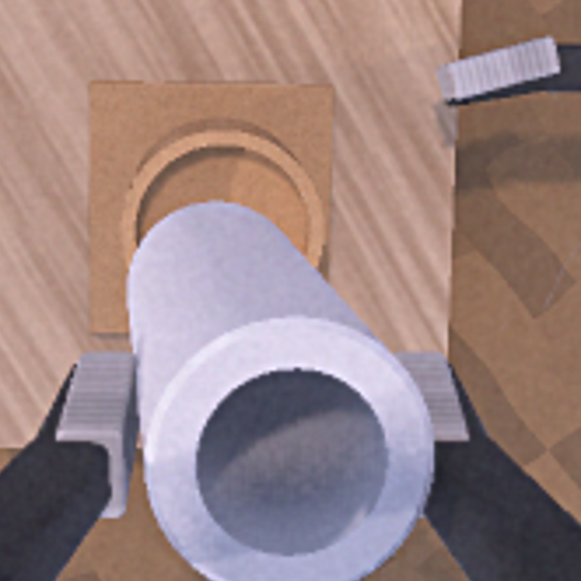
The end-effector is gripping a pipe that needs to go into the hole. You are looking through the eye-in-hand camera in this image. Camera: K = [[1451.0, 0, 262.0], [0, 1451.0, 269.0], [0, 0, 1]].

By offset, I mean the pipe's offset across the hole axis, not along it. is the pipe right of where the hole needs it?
no
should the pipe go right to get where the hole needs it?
yes
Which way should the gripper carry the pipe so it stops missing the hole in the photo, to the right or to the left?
It should carry it to the right.
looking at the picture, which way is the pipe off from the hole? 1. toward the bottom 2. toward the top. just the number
1
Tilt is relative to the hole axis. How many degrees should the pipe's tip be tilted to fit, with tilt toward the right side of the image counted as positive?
3.5°
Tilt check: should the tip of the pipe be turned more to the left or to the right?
right
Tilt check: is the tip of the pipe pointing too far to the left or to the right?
left
